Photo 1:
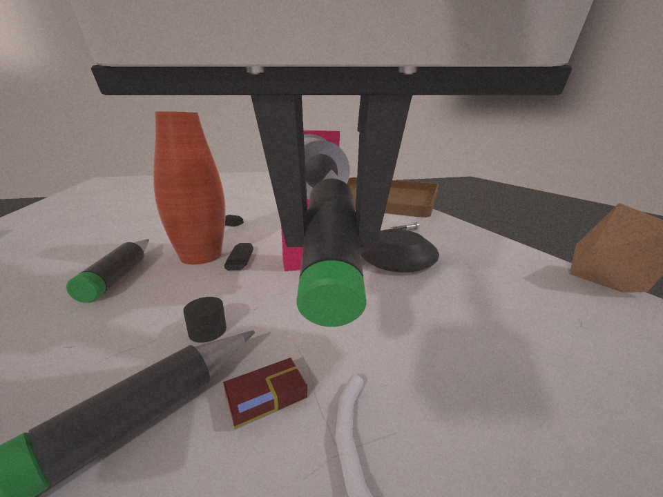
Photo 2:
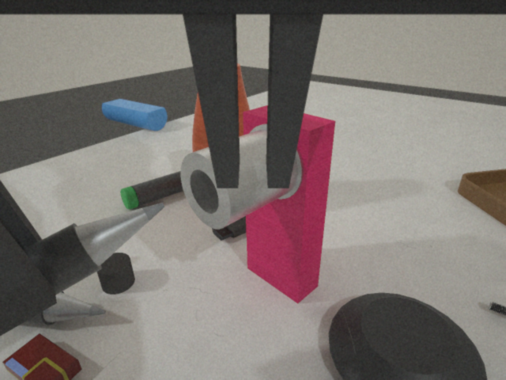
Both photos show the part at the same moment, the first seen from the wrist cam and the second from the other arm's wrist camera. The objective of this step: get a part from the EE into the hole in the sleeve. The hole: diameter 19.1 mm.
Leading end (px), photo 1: (331,171)
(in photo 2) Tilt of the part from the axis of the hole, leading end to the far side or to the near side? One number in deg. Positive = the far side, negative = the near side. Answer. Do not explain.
-18
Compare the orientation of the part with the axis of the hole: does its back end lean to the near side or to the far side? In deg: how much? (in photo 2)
Far side, 18°
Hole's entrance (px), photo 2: (203,191)
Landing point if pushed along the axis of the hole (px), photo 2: (205,187)
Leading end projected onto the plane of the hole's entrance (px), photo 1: (323,166)
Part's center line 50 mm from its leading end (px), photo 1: (331,227)
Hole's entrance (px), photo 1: (320,172)
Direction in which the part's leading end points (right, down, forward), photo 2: [0.82, -0.48, 0.32]
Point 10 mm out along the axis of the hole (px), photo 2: (183,200)
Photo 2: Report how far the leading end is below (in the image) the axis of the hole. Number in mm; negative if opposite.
-1.5
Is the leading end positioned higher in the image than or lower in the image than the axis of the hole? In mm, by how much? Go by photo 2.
Higher, 1.5 mm
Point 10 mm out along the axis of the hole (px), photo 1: (324,174)
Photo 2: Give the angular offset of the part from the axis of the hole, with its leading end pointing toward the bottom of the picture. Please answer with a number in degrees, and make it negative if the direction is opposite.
-6
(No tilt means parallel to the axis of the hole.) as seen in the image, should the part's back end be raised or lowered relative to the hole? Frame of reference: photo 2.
it should be raised.
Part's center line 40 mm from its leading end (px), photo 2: (53,265)
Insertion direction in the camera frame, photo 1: [-0.22, -0.38, 0.90]
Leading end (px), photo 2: (163,204)
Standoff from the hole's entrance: 19.2 mm
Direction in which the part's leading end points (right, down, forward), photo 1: [0.00, -0.60, 0.80]
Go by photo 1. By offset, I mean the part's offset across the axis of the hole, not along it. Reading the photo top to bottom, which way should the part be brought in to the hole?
Toward the bottom
